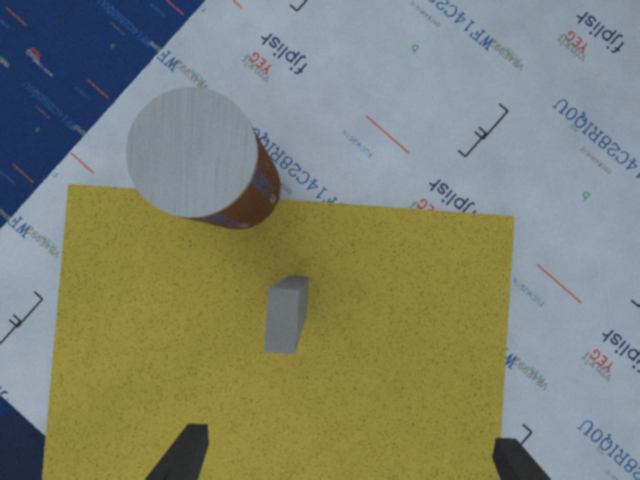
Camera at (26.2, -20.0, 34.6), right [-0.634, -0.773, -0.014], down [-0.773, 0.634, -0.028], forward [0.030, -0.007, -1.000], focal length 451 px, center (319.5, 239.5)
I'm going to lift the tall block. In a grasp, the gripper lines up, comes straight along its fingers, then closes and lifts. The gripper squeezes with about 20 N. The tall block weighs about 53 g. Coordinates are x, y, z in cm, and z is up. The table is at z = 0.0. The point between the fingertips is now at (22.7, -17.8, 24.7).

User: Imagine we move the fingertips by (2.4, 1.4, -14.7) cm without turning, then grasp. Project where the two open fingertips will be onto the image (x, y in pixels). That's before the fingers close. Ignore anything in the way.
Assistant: (231, 307) and (344, 312)

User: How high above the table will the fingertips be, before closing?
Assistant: 9.9 cm

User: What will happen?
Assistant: It's held firmly, and lifts cleanly.

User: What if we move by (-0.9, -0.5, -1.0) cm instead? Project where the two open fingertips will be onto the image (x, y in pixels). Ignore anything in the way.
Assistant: (259, 432) and (519, 444)

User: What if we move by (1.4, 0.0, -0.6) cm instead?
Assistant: (178, 376) and (445, 388)

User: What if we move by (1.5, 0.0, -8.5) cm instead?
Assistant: (240, 321) and (392, 327)

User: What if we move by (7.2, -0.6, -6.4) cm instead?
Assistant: (142, 198) and (312, 204)
